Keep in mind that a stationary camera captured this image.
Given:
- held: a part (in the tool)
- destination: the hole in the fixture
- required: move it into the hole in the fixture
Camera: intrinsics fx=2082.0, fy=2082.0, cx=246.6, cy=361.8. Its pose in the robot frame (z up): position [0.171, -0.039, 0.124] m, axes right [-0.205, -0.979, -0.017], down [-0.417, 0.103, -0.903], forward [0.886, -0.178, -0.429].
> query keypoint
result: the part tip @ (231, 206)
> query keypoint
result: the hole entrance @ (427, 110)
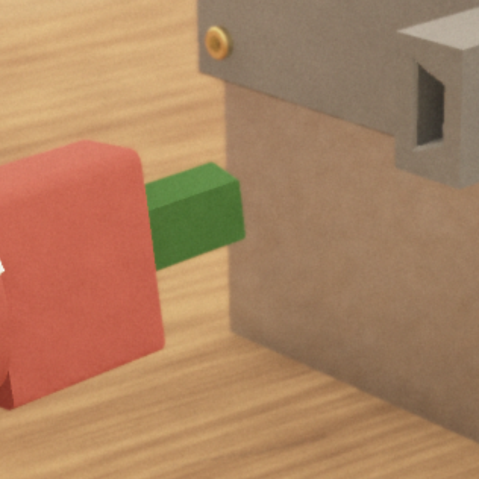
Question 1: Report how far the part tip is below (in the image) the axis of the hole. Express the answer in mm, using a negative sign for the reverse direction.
+2.9
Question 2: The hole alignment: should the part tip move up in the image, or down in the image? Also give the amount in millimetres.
Up, 2.9 mm
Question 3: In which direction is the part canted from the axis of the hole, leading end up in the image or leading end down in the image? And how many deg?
Up, 1°
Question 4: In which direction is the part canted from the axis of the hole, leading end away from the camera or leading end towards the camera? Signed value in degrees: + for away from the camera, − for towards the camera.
0
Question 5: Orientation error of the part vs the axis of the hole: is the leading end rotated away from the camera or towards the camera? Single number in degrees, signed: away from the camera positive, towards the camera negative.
0
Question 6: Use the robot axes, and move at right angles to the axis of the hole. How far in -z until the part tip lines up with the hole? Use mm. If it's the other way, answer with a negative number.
-2.6
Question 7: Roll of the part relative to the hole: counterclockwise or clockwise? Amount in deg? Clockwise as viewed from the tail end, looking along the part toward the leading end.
Counterclockwise, 7°
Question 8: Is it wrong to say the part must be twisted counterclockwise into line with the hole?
Yes
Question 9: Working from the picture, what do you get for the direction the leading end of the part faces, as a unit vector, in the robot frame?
[0.50, -0.87, 0.01]
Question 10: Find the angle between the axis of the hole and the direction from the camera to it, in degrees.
46°
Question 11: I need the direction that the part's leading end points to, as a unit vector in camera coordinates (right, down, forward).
[0.74, -0.31, 0.59]
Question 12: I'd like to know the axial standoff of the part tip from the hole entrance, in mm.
28.7 mm
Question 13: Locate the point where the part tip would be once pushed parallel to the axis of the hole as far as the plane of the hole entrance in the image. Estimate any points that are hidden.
(435, 137)
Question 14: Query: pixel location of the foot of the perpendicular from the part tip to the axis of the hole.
(222, 177)
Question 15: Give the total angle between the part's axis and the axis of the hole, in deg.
1°
